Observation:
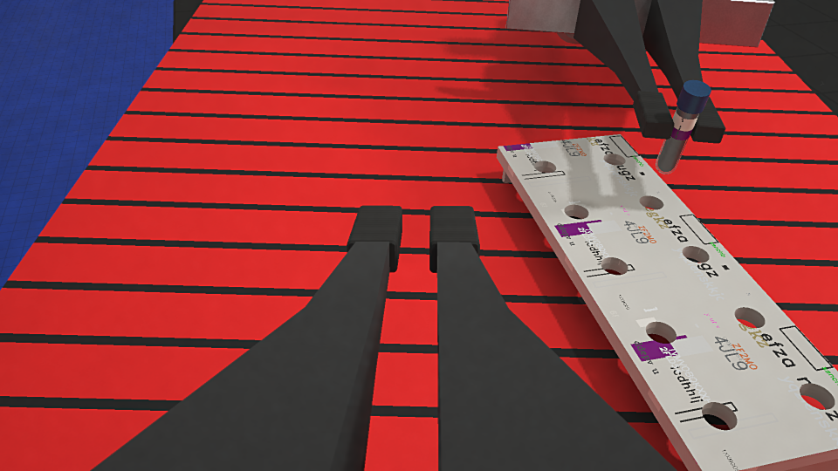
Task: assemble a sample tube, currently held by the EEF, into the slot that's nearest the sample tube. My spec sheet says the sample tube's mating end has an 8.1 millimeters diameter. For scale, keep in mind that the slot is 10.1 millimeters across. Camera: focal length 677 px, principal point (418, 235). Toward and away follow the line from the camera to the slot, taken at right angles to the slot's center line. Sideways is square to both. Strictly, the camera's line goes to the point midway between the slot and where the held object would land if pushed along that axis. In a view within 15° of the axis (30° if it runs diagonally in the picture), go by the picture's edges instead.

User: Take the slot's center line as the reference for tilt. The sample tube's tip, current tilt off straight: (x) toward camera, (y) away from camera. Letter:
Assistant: y

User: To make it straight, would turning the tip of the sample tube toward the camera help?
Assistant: Yes

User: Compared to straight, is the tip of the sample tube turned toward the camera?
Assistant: No

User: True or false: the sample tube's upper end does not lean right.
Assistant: false

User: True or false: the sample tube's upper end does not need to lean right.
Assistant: true

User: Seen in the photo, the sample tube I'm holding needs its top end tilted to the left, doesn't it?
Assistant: Yes

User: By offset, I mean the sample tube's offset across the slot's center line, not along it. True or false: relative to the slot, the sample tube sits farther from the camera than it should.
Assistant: False

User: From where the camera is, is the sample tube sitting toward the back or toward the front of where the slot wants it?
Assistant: front

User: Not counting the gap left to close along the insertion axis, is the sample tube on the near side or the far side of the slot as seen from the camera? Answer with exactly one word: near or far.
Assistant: near

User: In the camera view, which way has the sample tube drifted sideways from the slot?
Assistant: To the right

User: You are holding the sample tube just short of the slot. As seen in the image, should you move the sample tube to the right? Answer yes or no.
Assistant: No
